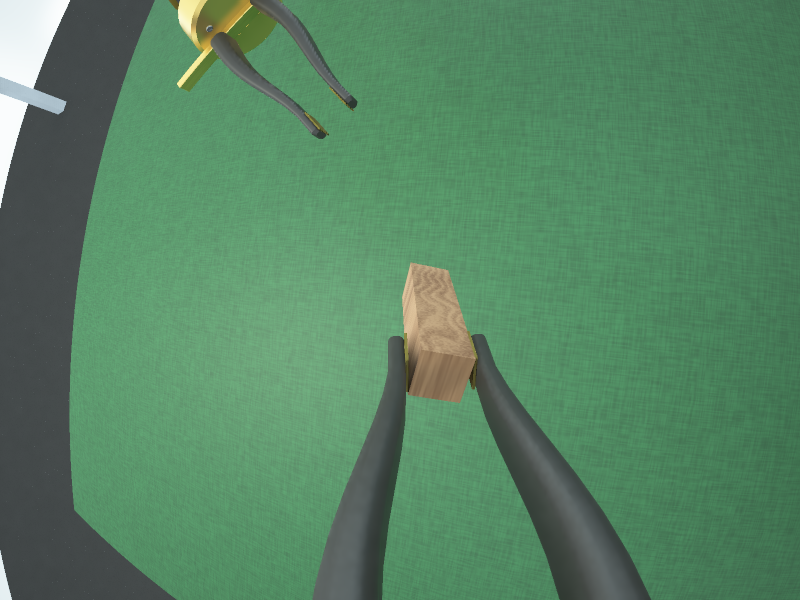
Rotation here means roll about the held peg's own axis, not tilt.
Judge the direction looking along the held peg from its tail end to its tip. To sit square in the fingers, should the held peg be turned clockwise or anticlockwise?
anticlockwise
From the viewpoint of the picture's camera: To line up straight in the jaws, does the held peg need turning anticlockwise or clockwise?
anticlockwise
